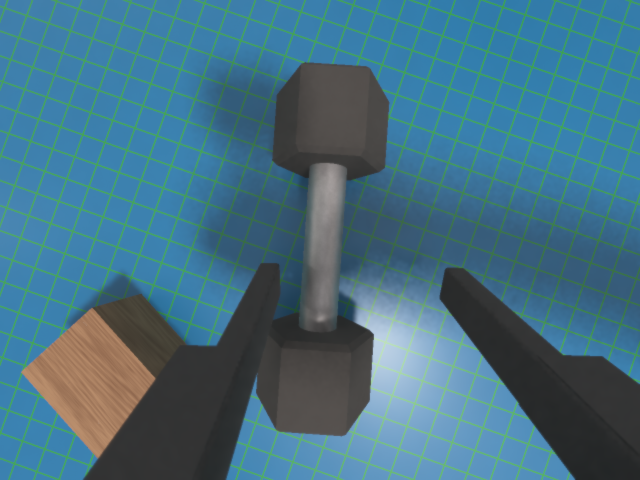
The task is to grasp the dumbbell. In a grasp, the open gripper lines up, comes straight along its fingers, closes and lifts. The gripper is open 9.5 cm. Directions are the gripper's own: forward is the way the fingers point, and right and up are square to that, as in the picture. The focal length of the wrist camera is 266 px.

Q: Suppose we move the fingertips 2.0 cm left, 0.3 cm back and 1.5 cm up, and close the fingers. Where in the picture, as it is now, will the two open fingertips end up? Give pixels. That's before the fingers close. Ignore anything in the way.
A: (243, 256) and (412, 260)

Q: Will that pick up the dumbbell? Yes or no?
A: No
